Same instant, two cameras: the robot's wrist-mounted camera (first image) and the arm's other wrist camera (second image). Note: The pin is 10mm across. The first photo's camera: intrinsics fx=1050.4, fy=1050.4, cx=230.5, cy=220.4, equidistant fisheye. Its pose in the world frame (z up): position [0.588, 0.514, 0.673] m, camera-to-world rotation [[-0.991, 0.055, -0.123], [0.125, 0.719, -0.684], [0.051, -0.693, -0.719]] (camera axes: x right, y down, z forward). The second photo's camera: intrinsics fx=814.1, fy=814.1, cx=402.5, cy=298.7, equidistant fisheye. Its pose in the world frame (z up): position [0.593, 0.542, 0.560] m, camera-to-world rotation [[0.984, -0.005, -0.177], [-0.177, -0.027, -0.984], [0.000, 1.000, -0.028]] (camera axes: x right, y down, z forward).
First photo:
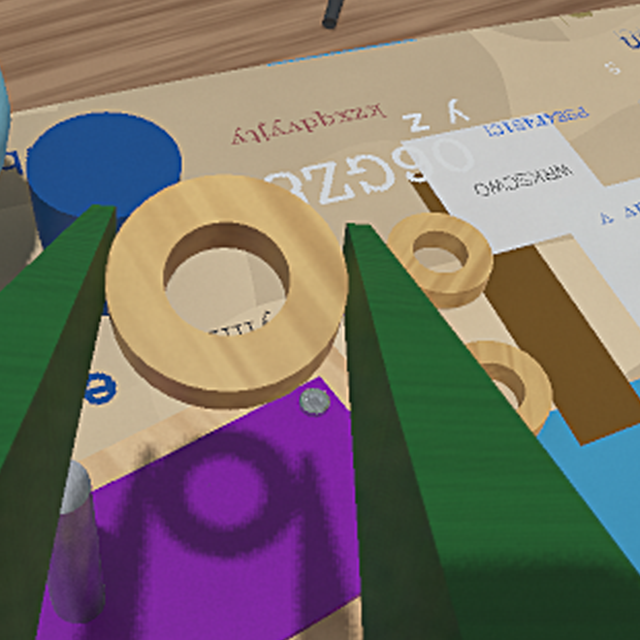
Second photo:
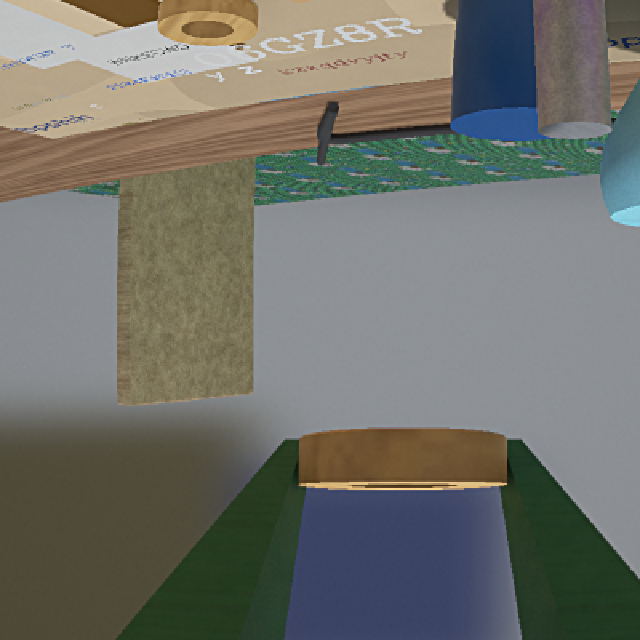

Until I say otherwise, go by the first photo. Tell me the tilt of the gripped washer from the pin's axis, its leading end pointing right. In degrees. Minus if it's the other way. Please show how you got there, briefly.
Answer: Leading end at (225, 301)
10 mm back along its center line: (227, 262)
If it were straight, that would be at (229, 245)
The difference has a component of 3.5 px left
At about 8.87 px/mm, that's 3.5 / 8.87 = 0.4 mm
Its tail end leans asin(0.4 / 10) = 2° that way, so its leading end points right
Answer: +2
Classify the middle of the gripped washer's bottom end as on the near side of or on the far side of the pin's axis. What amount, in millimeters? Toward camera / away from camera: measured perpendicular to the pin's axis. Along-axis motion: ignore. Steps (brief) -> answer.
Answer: The first photo: leading end at (225, 301), pin at (57, 485)
The second photo: leading end at (402, 438), pin at (574, 130)
Let g be the gap along the axis, d the offset away from the first photo's camera, and s the offset to the right in the first photo
s ≈ 23.3 mm
In the first photo it looks 18.3 mm out along the axis: 0.5 g + 0.86 d - 0.13 s = 18.3
In the second photo it looks 40.0 mm out along the axis: 0.97 g + 0.23 d - 0.02 s = 40.0
Solving: g = 41.6 mm, d = 0.6 mm
Answer: Far side, 0.6 mm
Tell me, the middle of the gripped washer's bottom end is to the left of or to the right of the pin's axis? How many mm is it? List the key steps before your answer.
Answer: Leading end at (225, 301), pin at (57, 485)
Gap along the axis ≈ 41.3 mm
Pushed straight on, it lands at (212, 474)
Its miss has a component of 155.3 px right
Scale that way ≈ 6.65 px/mm
Offset = 155.3 / 6.65 = 23.4 mm
Answer: Right, 23.4 mm
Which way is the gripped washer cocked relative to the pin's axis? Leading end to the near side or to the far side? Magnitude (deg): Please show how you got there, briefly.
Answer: Leading end at (225, 301)
10 mm back along its center line: (227, 262)
If it were straight, that would be at (229, 245)
The difference has a component of 15.7 px to the near side
At about 6.65 px/mm, that's 15.7 / 6.65 = 2.4 mm
Its tail end leans asin(2.4 / 10) = 14° that way, so its leading end points to the far side
Answer: Far side, 14°
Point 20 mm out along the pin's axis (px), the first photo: (45, 412)
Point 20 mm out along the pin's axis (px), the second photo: (578, 279)
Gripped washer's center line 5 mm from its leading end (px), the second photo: (403, 475)
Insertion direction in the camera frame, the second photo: [0.00, -1.00, 0.03]
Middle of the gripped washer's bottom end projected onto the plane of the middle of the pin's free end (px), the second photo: (402, 135)
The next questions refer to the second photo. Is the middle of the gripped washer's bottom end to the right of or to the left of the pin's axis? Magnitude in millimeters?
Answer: Left, 23.3 mm
